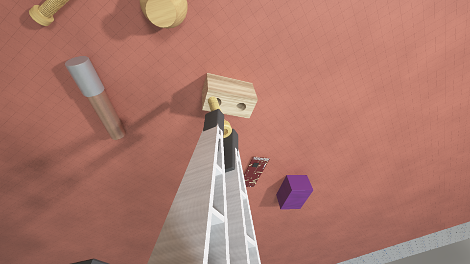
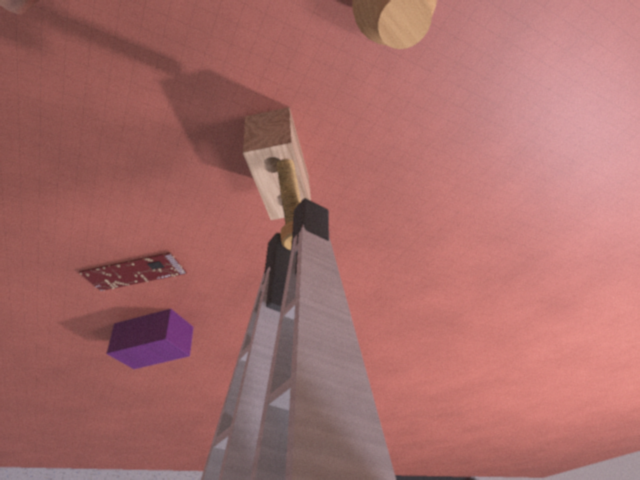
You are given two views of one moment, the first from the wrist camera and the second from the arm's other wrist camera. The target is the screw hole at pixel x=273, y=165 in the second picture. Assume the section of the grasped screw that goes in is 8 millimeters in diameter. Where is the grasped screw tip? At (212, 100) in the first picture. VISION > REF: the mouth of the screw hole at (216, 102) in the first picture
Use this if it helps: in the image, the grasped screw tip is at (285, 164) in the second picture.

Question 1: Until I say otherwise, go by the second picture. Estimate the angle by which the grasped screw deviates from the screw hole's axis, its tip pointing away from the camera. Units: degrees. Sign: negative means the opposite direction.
-6
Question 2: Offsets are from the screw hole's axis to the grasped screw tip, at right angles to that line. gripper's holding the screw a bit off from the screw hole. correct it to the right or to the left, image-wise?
to the left
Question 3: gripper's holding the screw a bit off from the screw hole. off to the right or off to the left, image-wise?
to the right
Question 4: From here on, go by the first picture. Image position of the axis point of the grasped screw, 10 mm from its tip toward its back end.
(214, 107)
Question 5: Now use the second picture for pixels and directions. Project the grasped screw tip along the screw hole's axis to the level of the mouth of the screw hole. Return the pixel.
(284, 152)
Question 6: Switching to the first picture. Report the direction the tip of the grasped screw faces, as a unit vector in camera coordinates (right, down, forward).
[-0.26, -0.64, 0.72]
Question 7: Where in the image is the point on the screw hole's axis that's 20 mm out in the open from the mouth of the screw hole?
(217, 116)
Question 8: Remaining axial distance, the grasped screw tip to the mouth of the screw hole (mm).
8 mm
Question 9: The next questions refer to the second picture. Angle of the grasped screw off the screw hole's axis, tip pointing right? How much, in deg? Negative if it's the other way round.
-5
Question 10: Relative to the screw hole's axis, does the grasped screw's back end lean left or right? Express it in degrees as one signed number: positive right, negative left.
5
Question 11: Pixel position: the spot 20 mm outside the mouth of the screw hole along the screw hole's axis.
(273, 195)
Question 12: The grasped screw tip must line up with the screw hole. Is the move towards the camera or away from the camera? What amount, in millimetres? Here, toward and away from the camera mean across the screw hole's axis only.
Away, 7 mm
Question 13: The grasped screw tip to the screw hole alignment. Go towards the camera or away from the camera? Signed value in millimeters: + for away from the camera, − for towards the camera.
7
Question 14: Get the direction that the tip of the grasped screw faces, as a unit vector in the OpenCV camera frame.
[-0.17, -0.82, 0.55]
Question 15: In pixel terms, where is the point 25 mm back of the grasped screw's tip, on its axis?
(292, 209)
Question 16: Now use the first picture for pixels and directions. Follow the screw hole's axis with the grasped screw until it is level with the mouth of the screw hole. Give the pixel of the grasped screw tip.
(211, 94)
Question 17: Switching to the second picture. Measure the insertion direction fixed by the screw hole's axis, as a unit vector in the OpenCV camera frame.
[-0.08, -0.76, 0.64]
